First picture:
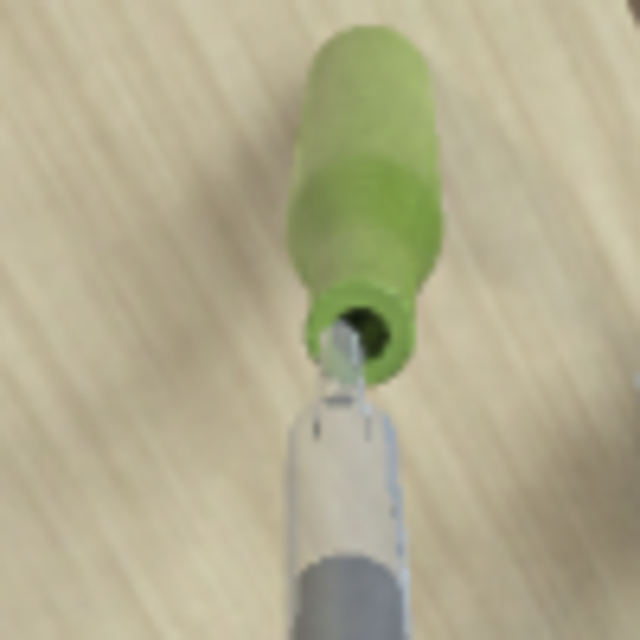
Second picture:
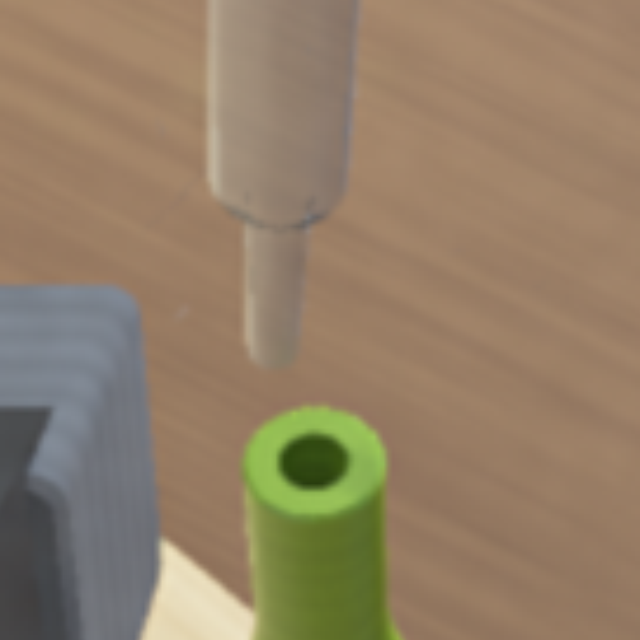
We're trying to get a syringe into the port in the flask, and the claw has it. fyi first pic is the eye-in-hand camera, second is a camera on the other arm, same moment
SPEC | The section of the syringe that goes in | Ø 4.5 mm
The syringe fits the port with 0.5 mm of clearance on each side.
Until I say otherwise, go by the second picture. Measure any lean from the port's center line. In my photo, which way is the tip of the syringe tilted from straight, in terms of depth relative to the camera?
Away from the camera

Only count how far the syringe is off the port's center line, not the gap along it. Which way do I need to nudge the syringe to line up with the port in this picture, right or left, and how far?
Right, 2 mm

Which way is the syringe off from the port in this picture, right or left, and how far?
Left, 2 mm

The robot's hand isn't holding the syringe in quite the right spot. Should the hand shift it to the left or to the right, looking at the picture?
It should shift it to the right.

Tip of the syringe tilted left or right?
Left

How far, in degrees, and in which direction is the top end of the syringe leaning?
3.2° to the right

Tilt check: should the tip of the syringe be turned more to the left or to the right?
right

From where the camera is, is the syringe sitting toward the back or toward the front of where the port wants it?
back

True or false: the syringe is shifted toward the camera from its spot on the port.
False
